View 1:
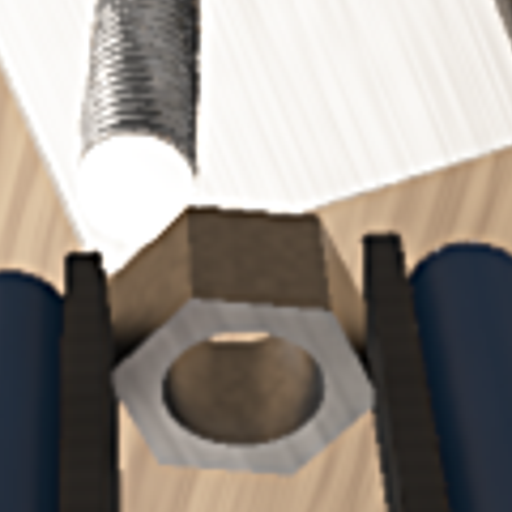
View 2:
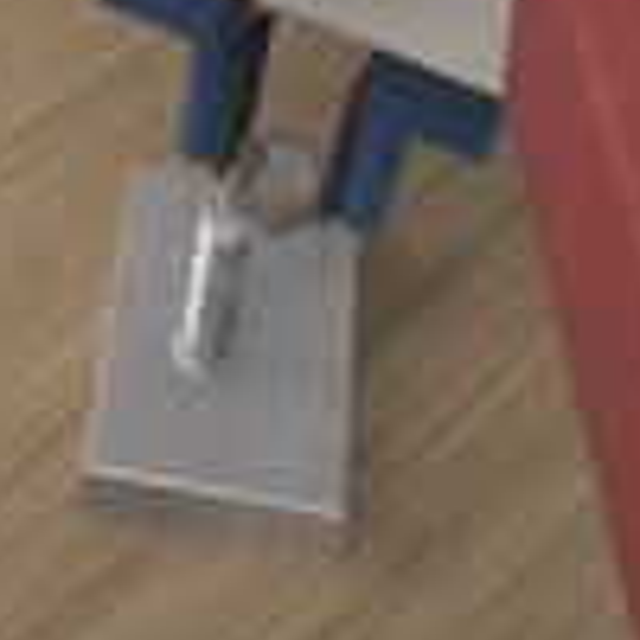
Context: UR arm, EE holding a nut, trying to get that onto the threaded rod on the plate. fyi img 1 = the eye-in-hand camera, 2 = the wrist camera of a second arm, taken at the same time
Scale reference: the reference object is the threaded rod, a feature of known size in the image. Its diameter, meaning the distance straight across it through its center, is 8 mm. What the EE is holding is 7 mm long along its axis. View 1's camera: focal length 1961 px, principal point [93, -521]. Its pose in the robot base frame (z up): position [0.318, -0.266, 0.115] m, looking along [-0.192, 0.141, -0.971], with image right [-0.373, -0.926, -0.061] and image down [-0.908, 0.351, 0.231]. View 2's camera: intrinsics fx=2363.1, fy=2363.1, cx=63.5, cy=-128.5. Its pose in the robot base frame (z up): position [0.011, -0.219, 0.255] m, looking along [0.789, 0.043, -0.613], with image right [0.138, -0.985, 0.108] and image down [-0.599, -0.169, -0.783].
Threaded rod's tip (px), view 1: [136, 189]
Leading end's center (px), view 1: [235, 287]
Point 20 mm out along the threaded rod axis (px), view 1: [120, 416]
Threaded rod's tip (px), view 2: [229, 218]
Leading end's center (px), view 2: [275, 195]
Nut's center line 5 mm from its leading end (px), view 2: [280, 176]
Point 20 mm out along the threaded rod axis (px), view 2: [251, 119]
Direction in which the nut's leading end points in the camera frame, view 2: [-0.05, 0.63, 0.77]
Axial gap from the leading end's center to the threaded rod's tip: 8.8 mm
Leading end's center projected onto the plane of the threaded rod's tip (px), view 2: [265, 237]
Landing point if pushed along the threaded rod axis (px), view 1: [234, 196]
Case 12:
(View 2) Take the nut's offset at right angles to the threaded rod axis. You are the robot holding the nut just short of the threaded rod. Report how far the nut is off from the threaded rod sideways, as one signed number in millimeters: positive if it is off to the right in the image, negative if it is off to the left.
+5.7 mm
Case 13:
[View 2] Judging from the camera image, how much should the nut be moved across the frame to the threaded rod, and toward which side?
5.7 mm toward the left
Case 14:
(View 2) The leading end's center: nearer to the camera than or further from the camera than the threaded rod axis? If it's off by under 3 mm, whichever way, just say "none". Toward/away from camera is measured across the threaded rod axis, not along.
none
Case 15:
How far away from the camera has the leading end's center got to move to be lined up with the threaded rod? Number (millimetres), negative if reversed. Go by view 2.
2.0
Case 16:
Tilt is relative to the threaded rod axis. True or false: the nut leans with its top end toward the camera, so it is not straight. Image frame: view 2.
True
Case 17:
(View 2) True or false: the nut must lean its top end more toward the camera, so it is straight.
False
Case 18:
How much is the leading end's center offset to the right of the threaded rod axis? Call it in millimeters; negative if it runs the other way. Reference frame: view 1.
6.0
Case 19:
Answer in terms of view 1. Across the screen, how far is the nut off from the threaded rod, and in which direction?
6.0 mm to the right
